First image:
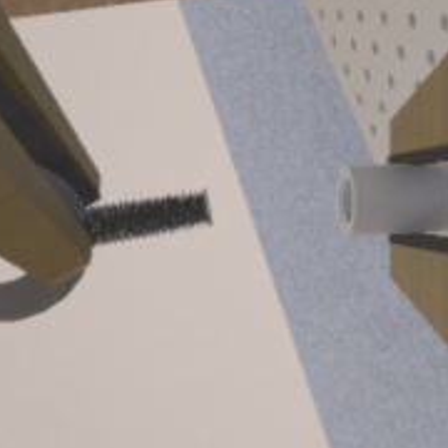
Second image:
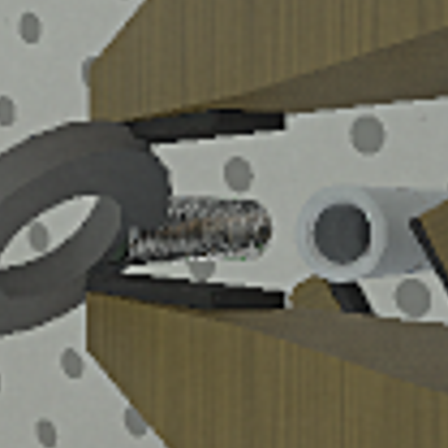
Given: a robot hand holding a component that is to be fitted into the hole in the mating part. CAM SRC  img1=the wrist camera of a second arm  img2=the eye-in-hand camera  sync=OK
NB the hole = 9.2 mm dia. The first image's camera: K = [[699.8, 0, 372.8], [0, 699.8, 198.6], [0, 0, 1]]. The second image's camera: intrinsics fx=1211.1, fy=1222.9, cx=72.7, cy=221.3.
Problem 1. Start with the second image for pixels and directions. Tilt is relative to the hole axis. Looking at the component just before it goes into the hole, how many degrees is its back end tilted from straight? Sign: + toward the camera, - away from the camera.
-10°
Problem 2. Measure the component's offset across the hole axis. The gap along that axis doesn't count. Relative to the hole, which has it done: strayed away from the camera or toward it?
away
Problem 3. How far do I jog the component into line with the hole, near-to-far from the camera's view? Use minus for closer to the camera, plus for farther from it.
-1.2 mm
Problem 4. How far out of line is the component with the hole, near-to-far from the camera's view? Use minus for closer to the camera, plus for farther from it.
+1.2 mm
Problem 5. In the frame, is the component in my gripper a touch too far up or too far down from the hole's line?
up
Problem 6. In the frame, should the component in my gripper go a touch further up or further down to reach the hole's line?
down
